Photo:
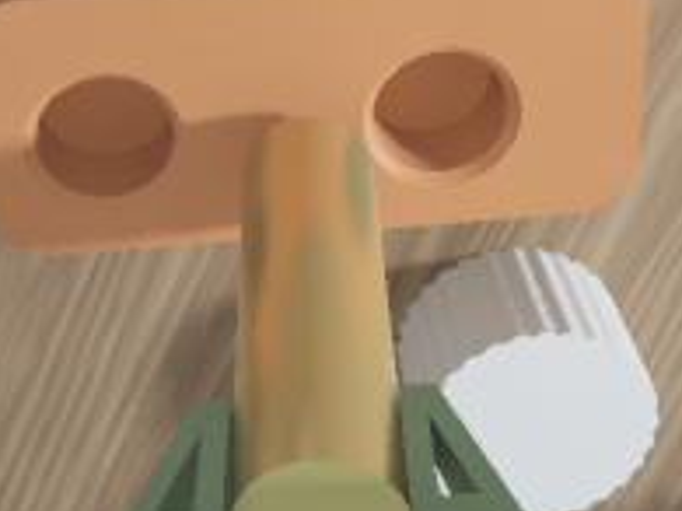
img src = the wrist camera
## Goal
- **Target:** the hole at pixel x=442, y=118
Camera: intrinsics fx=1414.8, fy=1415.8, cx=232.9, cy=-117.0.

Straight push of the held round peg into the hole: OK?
Not yet. Swing the held round peg's rear end 5° to the right, pivoting on its tip. Move the held round peg 17.8 mm to the right and 0.9 mm nearer to the camera. Then guide it straight in.
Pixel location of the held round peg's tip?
[308, 172]
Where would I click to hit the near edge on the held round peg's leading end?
[291, 118]
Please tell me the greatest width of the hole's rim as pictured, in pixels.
139
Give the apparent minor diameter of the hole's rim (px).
118
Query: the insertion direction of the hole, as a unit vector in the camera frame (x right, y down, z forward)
[-0.06, -0.37, 0.93]
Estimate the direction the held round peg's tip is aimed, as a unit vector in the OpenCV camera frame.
[0.03, -0.38, 0.93]
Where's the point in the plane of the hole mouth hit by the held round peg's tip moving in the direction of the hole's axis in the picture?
[306, 162]
